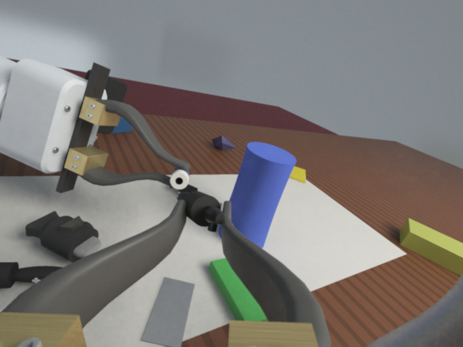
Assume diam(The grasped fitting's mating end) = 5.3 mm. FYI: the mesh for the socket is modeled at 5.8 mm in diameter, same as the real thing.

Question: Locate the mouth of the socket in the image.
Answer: (179, 181)
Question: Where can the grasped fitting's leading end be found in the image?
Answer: (179, 195)
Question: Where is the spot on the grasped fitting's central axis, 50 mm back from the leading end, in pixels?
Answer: (203, 209)
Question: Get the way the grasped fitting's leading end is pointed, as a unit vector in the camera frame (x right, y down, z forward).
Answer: [-0.43, -0.05, 0.90]
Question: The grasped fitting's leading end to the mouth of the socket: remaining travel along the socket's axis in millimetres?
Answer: Hard to tell at this size: roughly 9 to 29 mm. A closer look would help.
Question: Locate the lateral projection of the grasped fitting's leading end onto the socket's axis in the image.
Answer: (177, 189)
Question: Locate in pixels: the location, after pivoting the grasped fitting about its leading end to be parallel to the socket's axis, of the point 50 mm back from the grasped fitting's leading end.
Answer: (172, 228)
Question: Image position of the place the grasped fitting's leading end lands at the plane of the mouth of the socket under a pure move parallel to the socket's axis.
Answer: (181, 187)
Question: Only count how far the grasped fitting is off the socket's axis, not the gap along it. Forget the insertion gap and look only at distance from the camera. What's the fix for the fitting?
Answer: Move it toward the camera.
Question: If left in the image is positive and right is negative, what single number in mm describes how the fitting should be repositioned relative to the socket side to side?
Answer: +2.5 mm
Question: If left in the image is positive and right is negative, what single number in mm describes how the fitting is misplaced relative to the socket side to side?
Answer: -2.5 mm
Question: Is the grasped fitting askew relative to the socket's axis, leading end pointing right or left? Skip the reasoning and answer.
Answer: left
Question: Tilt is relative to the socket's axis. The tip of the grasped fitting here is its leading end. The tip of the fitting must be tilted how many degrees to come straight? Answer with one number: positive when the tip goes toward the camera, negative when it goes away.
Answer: +14°
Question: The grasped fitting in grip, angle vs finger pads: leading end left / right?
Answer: left
